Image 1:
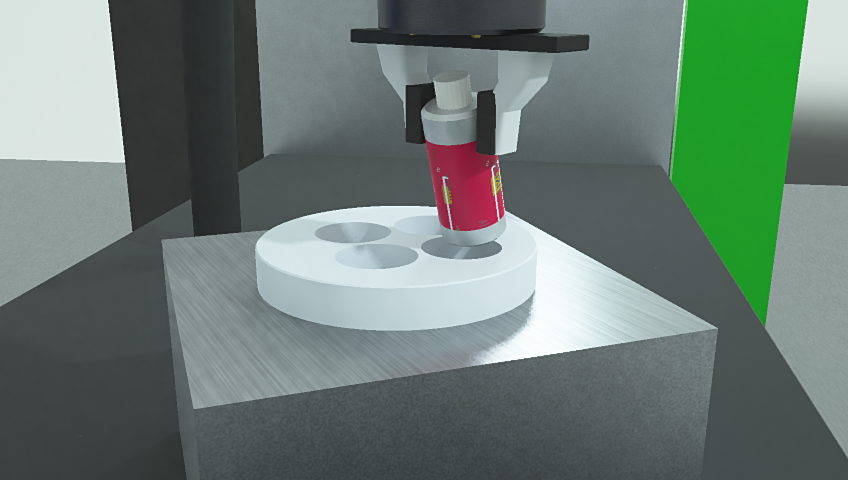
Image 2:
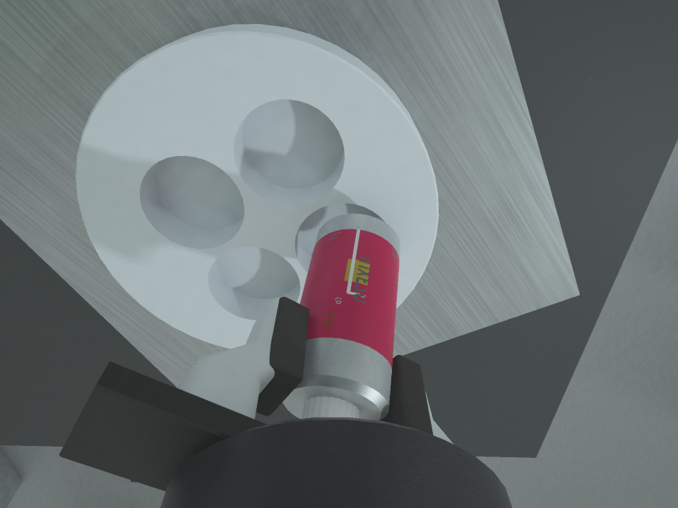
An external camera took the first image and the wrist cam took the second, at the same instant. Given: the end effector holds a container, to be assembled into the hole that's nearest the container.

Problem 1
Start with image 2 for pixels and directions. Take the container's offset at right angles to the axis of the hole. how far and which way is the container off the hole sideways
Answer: 5.7 mm right

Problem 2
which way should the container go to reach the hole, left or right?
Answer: left

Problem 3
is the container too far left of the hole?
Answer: no

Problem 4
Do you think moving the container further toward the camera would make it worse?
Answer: Yes

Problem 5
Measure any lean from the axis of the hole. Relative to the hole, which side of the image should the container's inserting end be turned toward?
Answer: Left

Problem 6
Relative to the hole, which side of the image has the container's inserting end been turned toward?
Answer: Right

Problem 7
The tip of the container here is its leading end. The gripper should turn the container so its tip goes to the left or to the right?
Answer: So the tip goes to the left.

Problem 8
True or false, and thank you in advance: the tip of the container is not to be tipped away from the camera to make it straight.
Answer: False

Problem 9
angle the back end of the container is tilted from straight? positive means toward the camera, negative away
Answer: -13.7°
